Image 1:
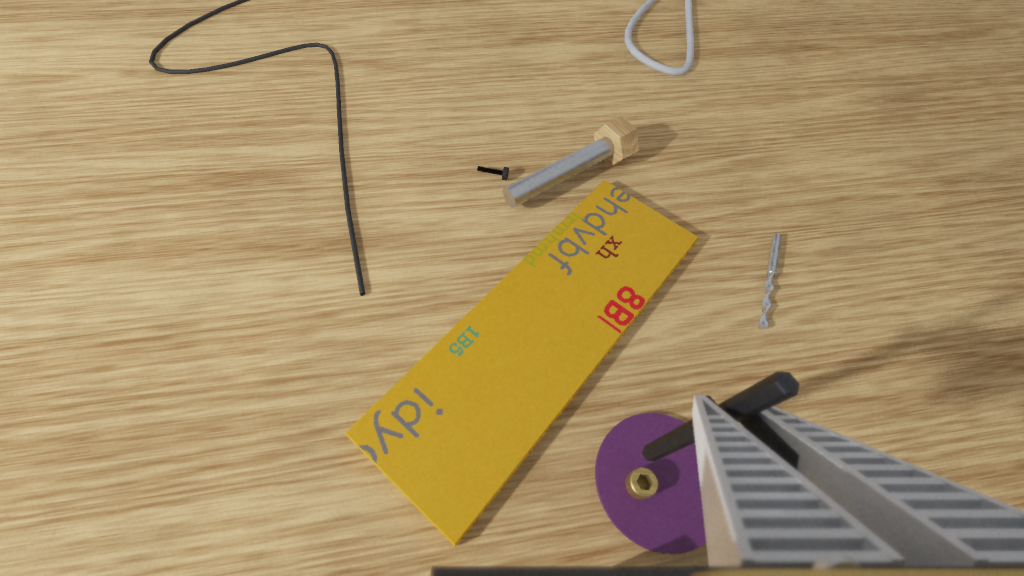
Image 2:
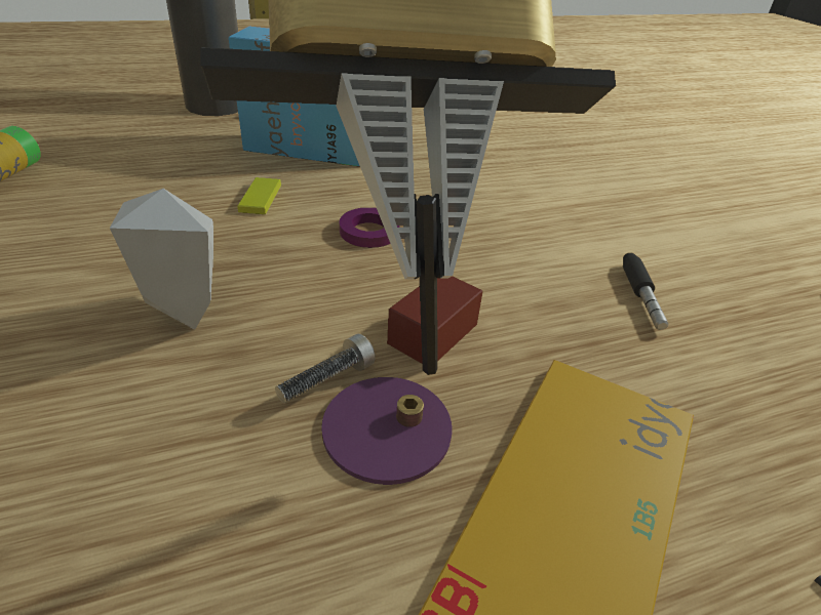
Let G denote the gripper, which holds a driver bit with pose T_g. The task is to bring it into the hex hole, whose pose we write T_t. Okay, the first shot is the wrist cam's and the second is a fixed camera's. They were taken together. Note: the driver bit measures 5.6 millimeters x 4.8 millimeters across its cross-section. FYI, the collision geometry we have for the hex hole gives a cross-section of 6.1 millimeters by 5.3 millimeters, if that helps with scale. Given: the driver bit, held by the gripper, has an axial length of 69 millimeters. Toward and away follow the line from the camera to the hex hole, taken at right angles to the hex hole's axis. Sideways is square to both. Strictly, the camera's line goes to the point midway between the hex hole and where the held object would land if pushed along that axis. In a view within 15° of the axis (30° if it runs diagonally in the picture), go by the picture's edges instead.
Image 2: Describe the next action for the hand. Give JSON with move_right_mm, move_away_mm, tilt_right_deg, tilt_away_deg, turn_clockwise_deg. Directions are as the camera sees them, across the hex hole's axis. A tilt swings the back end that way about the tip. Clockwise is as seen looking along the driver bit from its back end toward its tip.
{"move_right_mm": -6.1, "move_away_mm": 4.4, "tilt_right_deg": 5, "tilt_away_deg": 3, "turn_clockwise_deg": 5}
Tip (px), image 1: [649, 453]
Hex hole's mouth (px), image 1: [644, 482]
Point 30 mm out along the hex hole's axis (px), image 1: [672, 469]
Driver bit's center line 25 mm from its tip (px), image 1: [684, 435]
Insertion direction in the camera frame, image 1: [-0.04, 0.50, 0.86]
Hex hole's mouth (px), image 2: [410, 403]
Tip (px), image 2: [430, 370]
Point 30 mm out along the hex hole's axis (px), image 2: [415, 347]
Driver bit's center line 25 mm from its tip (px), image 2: [429, 318]
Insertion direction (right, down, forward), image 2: [-0.06, 0.78, 0.62]
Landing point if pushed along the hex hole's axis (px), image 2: [425, 414]
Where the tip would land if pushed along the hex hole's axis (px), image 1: [630, 465]
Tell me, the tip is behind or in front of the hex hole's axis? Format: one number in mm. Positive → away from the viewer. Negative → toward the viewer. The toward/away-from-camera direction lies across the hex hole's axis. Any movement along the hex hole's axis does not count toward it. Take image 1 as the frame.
-1.8
